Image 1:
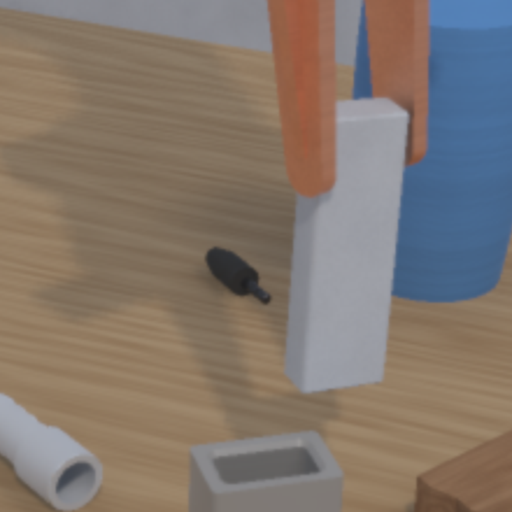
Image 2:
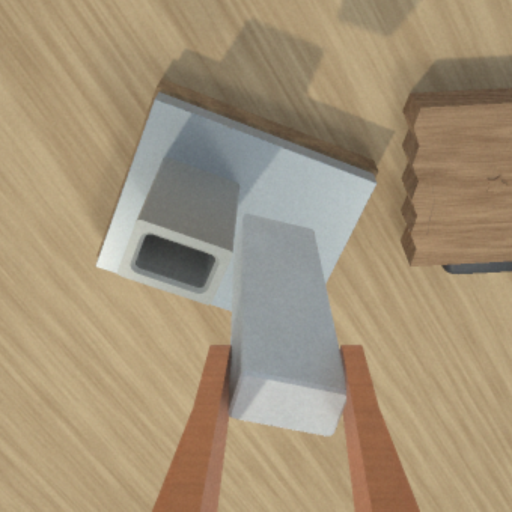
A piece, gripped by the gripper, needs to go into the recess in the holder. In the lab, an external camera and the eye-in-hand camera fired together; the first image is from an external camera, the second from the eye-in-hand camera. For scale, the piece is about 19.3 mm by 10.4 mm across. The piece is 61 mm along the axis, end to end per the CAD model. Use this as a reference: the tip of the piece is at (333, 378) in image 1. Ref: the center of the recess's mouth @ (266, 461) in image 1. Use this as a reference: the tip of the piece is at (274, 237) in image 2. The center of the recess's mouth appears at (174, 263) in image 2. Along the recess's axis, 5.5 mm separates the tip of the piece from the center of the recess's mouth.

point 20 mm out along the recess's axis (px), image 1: (270, 374)
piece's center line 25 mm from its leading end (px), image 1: (342, 271)
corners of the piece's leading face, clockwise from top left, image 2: (245, 214), (312, 230), (302, 260), (235, 245)
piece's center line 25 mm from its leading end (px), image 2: (278, 291)
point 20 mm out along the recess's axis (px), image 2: (163, 306)
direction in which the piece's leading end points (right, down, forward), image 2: [-0.06, -0.35, 0.94]
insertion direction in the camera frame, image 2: [-0.02, -0.36, 0.93]
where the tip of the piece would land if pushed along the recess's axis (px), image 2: (274, 227)
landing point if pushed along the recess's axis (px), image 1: (332, 400)
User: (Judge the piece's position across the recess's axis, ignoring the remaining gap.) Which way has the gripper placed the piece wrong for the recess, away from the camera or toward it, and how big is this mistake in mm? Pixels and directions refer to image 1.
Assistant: Away from the camera, 26.2 mm.
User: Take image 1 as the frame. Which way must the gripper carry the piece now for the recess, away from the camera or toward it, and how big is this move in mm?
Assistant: Toward the camera, 26.2 mm.
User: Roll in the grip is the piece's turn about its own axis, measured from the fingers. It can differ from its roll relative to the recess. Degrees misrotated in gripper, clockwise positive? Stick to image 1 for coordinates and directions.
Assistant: +17°
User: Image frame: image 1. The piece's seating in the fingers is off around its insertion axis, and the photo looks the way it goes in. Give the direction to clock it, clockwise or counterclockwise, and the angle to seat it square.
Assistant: counterclockwise, 17°
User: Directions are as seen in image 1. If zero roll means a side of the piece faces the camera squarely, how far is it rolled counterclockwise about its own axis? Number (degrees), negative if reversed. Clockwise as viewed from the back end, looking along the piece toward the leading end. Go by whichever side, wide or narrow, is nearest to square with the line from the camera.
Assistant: 27
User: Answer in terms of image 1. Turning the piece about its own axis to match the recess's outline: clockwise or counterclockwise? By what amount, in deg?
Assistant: 6° clockwise
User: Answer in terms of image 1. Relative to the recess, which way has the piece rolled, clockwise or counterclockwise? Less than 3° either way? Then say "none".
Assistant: counterclockwise
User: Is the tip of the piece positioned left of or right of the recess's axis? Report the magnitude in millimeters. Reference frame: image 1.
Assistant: 13.0 mm right
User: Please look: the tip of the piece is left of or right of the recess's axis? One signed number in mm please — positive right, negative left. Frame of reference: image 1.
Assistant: 13.0
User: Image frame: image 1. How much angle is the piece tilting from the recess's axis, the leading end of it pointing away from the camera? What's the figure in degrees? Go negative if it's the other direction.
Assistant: -2
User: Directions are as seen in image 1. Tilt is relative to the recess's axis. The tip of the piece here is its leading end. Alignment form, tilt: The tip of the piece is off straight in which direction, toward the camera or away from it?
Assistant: The tip is off straight by 2° toward the camera.
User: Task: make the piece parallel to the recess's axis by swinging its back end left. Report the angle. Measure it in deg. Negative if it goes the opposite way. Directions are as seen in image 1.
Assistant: 1
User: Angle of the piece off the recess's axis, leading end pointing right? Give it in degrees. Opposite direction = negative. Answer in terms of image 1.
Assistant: -1
